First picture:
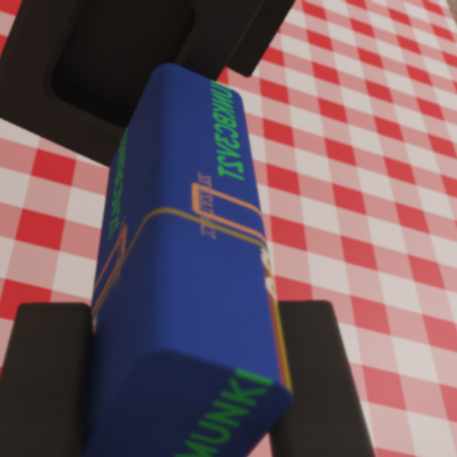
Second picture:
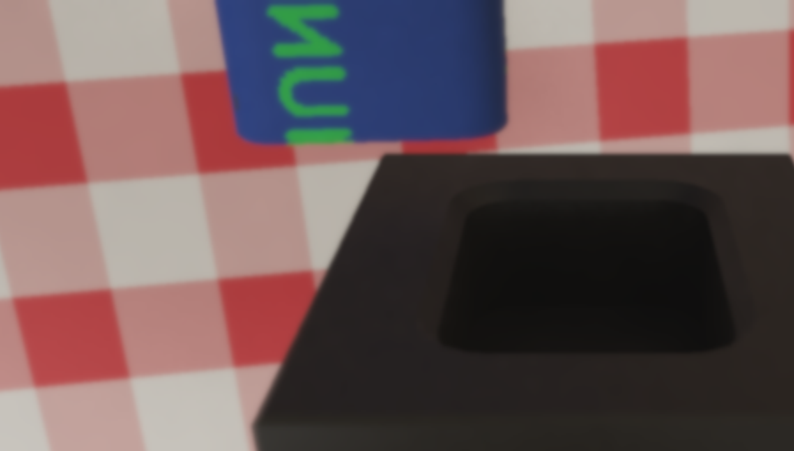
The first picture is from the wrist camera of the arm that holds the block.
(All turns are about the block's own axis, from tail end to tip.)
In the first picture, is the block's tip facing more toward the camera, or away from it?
Away

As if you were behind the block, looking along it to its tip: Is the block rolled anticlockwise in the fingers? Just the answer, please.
No
